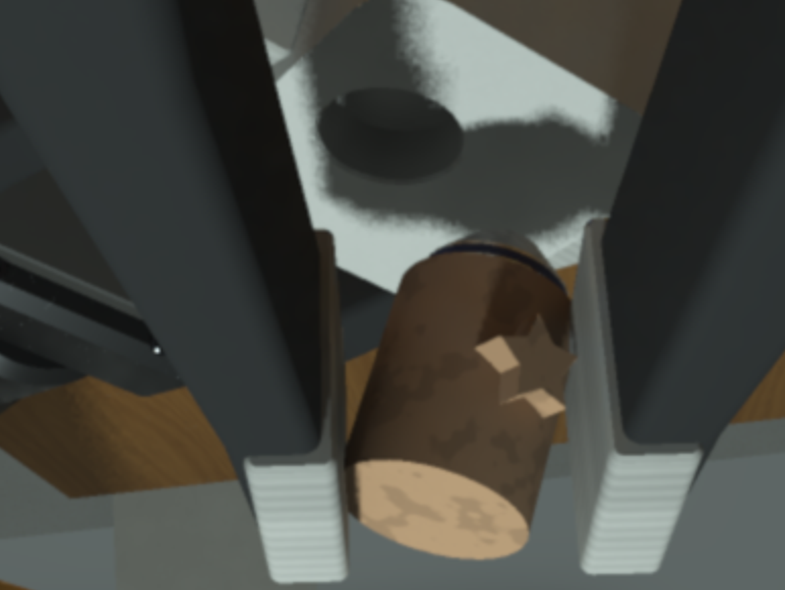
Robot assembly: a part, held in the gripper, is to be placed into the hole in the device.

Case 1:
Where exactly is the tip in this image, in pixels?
[505, 252]

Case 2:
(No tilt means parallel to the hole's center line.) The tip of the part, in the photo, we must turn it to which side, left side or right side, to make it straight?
left

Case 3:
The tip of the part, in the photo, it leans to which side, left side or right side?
right

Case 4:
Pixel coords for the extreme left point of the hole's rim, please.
[317, 130]

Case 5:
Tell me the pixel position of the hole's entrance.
[390, 138]

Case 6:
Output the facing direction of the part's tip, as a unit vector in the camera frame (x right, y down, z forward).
[0.29, -0.83, 0.48]

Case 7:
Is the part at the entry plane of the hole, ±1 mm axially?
No

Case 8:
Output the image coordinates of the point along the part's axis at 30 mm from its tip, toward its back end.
[435, 492]

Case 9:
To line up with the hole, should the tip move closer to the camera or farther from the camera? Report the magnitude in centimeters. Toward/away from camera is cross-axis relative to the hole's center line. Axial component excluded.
Closer, 0.17 cm

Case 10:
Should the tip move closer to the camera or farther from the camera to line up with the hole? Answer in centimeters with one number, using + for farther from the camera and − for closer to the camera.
-0.17

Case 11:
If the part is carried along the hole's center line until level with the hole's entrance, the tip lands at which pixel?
[513, 161]
